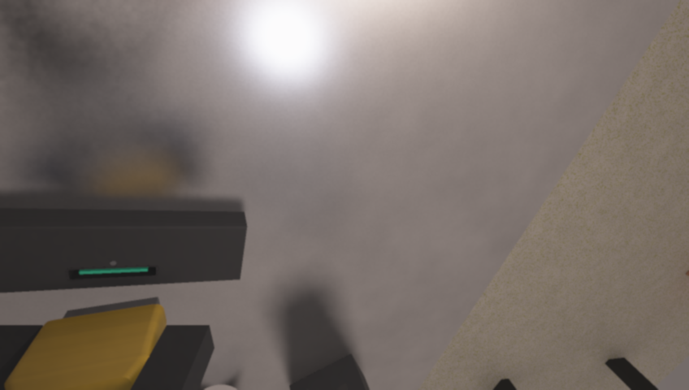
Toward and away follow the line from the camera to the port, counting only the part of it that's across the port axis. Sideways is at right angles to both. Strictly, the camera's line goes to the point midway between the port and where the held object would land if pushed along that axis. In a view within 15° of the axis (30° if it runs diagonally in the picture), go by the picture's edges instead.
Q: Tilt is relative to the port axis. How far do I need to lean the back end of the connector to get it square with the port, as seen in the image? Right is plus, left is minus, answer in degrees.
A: 7°

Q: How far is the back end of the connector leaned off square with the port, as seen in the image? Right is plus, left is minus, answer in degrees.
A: -7°

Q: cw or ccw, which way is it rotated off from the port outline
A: ccw

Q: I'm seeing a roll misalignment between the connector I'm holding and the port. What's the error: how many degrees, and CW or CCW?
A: 10° CCW

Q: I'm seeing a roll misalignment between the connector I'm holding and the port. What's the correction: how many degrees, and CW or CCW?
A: 10° CW

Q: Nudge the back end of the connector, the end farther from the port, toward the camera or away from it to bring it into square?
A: Away from it

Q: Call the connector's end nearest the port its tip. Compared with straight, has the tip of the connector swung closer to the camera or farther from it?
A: farther

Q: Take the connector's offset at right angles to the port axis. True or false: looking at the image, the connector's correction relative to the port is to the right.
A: False
